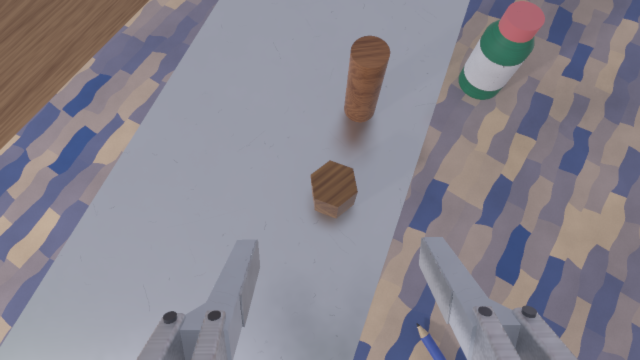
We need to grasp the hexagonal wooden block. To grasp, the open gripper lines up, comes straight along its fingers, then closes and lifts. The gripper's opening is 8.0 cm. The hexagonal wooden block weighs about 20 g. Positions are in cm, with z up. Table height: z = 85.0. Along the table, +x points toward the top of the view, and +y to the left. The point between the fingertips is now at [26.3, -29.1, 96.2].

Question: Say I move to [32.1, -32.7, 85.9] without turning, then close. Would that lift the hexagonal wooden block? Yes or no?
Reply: No

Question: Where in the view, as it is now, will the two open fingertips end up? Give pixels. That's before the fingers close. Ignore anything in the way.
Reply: [326, 200] and [424, 199]

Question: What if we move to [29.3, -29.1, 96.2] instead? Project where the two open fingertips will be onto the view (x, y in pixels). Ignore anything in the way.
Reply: [261, 195] and [413, 193]

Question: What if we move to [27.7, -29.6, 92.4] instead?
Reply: [278, 238] and [410, 236]
